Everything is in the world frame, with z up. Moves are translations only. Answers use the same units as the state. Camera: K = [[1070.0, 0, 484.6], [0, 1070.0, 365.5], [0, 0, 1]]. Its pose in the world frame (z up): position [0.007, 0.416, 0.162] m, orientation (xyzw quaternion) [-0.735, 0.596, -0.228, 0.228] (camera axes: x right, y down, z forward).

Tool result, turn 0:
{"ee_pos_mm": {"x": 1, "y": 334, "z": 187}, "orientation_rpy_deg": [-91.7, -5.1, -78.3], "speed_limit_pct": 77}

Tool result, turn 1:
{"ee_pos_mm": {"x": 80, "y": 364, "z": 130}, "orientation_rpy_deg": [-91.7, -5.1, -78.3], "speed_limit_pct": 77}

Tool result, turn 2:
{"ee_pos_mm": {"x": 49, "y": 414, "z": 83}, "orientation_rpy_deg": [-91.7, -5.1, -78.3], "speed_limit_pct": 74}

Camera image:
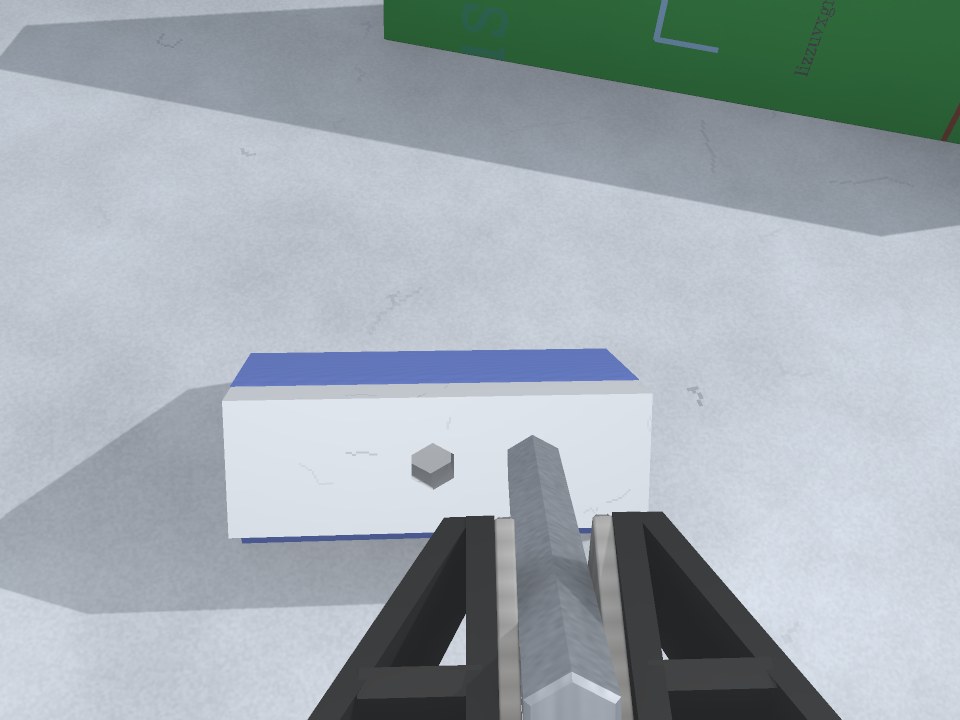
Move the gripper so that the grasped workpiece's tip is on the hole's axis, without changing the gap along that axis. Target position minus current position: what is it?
{"x": -10, "y": 8, "z": -8}

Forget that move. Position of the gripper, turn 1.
{"x": 80, "y": 364, "z": 130}
